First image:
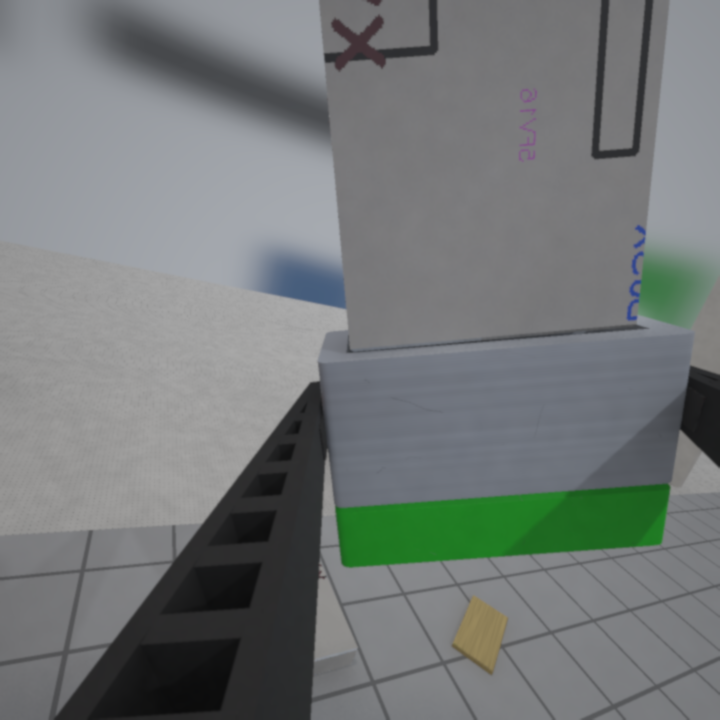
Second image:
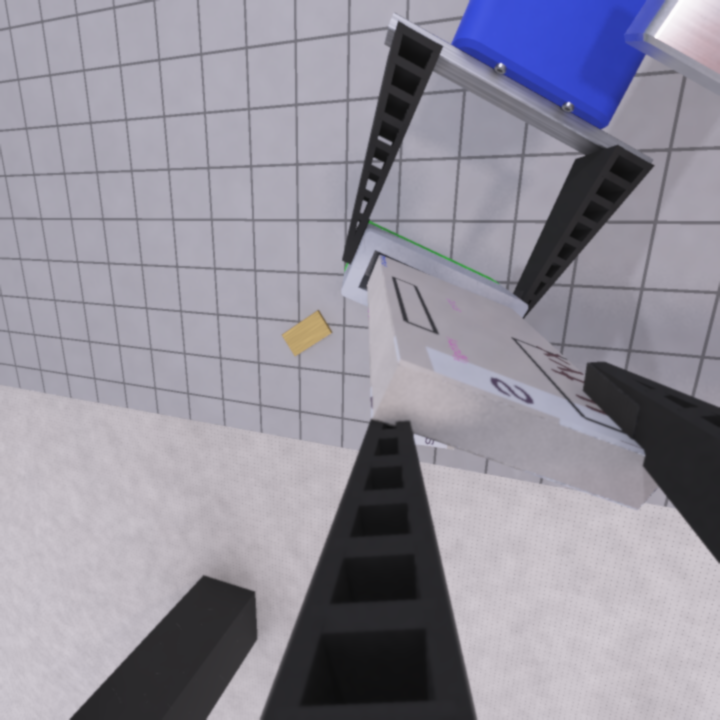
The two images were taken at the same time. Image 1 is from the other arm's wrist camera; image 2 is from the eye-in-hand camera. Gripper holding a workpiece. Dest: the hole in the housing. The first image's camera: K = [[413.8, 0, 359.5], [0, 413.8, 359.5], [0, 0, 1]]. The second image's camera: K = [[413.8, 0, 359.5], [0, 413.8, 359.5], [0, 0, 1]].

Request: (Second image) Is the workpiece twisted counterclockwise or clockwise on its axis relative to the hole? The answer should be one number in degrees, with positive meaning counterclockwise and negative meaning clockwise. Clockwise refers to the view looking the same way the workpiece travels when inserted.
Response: +2
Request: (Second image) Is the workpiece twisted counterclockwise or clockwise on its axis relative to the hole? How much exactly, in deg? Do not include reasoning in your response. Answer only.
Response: Counterclockwise, 2 degrees
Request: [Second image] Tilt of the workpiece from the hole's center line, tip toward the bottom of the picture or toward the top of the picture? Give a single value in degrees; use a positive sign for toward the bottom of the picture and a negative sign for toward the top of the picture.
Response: -1
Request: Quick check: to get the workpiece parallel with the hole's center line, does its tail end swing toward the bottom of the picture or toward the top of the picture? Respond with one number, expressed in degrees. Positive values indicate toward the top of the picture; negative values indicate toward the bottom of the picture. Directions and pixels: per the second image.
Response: +1
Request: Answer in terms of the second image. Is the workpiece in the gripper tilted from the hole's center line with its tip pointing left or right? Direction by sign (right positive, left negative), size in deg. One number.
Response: +1
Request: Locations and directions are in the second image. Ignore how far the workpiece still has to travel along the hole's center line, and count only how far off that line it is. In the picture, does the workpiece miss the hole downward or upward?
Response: It misses upward in the picture.
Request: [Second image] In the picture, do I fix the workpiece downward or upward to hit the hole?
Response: Fix it downward in the picture.
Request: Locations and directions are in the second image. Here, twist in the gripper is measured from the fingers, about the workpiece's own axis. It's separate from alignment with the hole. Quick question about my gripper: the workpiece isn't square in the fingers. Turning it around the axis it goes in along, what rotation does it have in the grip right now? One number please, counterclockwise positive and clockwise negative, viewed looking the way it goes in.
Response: -27°
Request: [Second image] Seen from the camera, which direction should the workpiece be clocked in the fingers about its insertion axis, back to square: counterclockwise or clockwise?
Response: counterclockwise
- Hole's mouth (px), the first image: (485, 332)
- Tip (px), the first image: (483, 333)
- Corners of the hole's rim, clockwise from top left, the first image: (348, 335), (604, 314), (650, 328), (346, 353)
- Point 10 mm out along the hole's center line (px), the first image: (485, 293)
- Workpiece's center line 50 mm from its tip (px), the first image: (484, 109)
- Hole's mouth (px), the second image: (435, 299)
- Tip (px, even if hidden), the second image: (440, 296)
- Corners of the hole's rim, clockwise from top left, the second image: (374, 249), (510, 312), (490, 345), (358, 287)
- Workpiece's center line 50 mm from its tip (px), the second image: (463, 335)
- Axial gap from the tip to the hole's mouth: 0.3 mm
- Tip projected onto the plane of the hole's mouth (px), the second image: (440, 296)
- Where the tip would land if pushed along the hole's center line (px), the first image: (483, 334)
